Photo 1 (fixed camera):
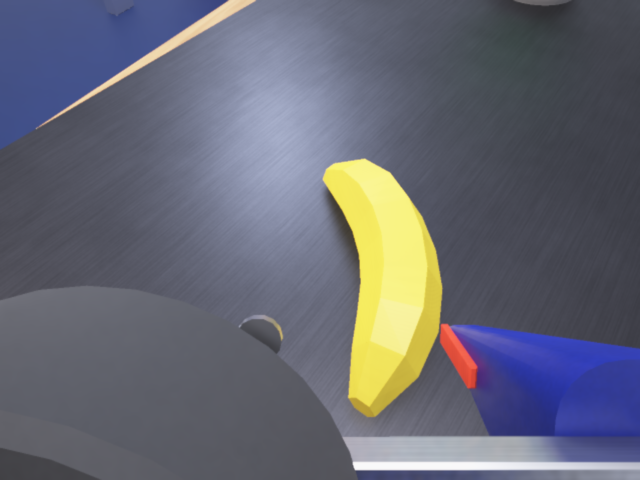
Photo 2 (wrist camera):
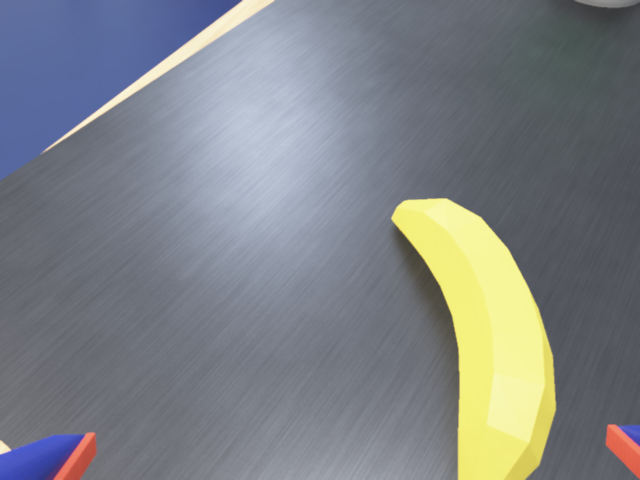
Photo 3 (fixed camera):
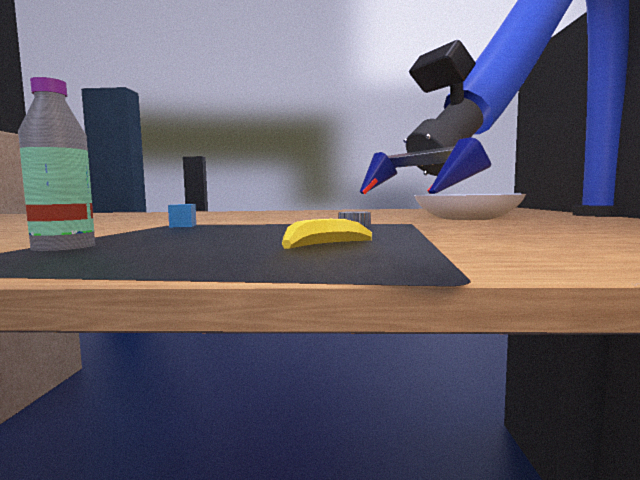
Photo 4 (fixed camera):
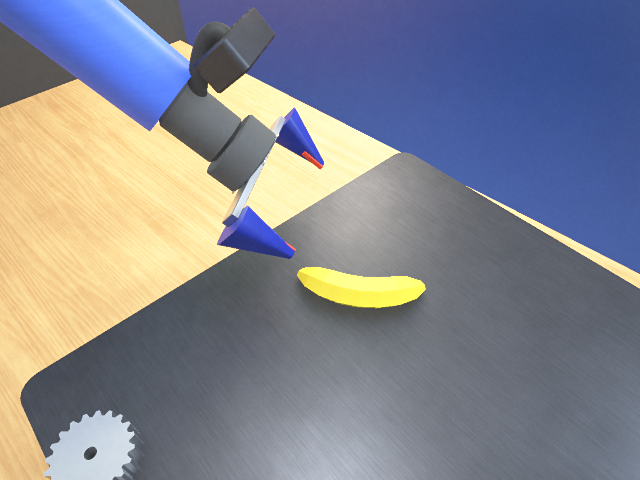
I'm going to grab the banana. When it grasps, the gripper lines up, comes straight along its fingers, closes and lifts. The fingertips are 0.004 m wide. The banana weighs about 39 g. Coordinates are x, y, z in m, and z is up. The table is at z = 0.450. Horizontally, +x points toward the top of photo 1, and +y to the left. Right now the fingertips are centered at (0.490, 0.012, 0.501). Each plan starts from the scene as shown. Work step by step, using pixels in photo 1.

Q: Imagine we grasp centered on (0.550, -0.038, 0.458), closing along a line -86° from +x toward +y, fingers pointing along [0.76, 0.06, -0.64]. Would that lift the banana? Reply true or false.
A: Open fingertips: (258, 255) and (525, 238)
Their height above the table: 0.008 m
Way in: clear.
The fingers overlap it by 0.028 m from their tips.
Width at the pads: 0.027 m
Once gripped, the pads press on it head-on.
Weight: about 39 g
Center of mass: (385, 255)
The pads can hold that.
Answer: true

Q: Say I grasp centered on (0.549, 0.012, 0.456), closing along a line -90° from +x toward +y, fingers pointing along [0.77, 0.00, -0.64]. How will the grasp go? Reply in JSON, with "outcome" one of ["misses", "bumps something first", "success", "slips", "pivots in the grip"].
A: Open fingertips: (126, 254) and (393, 252)
Their height above the table: 0.006 m
Way in: a finger hits the banana at (410, 278).
Answer: {"outcome": "bumps something first"}

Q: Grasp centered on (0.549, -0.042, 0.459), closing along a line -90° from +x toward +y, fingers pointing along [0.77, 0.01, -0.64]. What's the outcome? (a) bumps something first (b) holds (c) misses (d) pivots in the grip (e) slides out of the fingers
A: Open fingertips: (268, 249) and (540, 246)
Their height above the table: 0.009 m
Way in: clear.
The fingers overlap it by 0.026 m from their tips.
Width at the pads: 0.027 m
Once gripped, the pads press on it about 5° from head-on.
Weight: about 39 g
Center of mass: (385, 255)
The pads can hold that.
Answer: b
